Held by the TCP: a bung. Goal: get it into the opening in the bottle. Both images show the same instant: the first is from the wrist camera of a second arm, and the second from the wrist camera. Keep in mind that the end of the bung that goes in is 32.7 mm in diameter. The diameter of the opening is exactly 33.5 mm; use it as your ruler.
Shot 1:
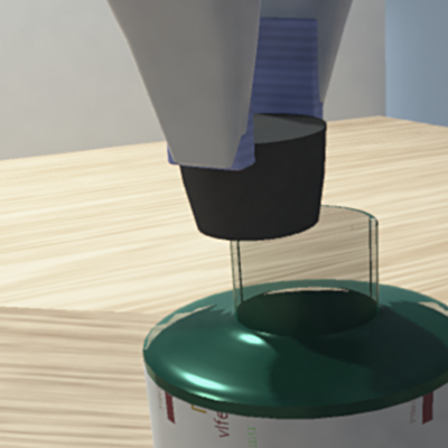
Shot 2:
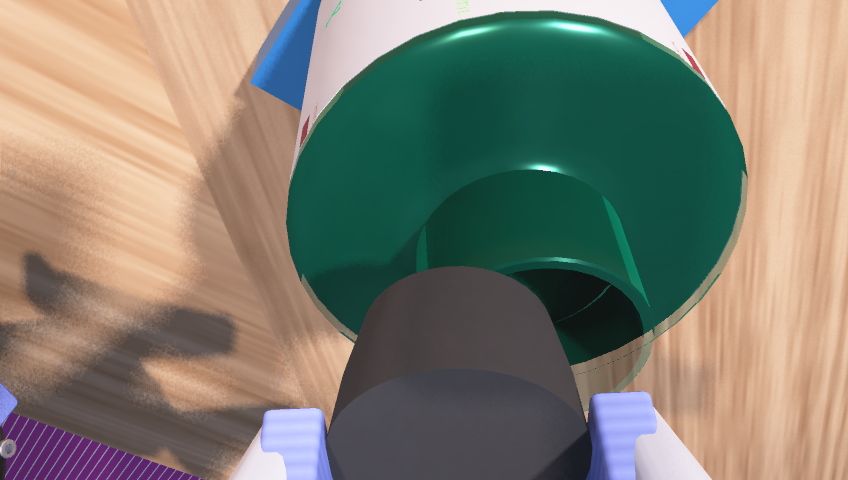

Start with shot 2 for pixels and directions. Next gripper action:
Swing the bung's tail end 3.0° right, pivoting on its leading end. Shift the bung 12 mm right and 7 mm farther from the camera. Then push it straight in.
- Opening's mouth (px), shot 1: [303, 222]
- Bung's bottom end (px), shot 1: [258, 221]
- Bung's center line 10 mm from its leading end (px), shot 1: [254, 180]
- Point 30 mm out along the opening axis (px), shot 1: [298, 97]
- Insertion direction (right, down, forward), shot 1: [0.02, 0.93, 0.37]
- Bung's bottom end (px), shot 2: [457, 338]
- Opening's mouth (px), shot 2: [536, 349]
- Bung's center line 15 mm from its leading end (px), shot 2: [457, 417]
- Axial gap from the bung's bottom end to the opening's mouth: 3 mm
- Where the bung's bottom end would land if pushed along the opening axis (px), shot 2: [456, 324]
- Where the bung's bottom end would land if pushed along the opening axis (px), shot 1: [259, 233]
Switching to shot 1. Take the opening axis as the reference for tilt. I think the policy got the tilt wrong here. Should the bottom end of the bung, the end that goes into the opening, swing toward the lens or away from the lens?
toward
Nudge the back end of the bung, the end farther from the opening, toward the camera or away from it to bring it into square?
Away from it
